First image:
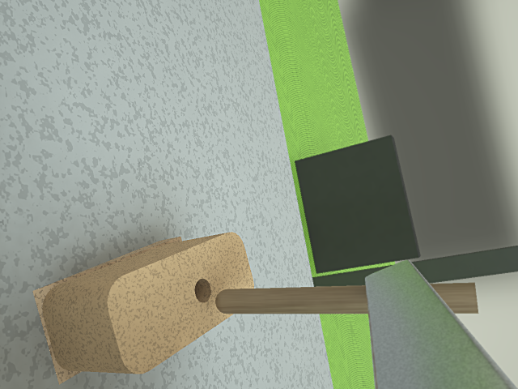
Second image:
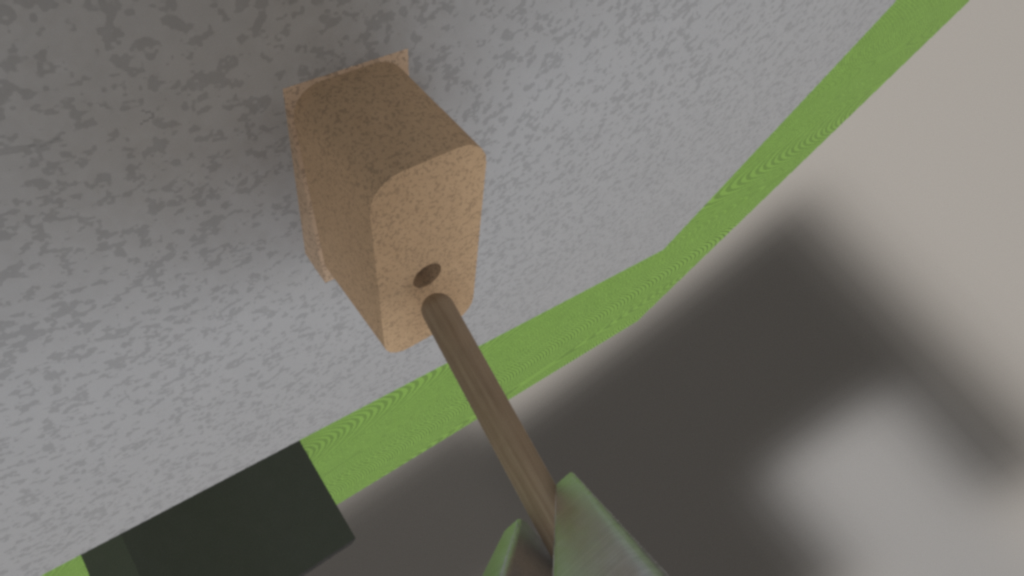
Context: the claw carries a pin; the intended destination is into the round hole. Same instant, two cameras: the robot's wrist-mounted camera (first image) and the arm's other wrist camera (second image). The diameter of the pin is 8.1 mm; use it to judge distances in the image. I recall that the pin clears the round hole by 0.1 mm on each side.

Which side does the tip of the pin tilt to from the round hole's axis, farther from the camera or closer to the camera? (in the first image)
closer
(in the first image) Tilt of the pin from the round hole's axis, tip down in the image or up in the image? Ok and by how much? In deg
up, 3 degrees
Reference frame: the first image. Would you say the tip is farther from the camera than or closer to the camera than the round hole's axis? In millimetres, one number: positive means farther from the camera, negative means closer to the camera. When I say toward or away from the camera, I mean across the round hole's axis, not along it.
-1.1
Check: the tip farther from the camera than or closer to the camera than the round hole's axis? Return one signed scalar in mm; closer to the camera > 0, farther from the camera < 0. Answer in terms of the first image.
1.1
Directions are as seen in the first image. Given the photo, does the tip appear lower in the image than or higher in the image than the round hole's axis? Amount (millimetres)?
lower, 4.1 mm
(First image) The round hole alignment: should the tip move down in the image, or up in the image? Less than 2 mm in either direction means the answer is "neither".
up
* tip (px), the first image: [217, 301]
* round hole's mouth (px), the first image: [203, 290]
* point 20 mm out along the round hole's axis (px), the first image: [248, 286]
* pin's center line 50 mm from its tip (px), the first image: [365, 299]
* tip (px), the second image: [430, 296]
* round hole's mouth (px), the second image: [427, 275]
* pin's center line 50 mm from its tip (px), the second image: [534, 486]
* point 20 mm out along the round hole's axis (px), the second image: [473, 331]
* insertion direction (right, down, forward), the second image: [-0.60, -0.67, 0.43]
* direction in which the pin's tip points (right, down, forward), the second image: [-0.49, -0.81, 0.34]
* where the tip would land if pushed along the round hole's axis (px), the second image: [414, 276]
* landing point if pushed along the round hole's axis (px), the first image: [201, 302]
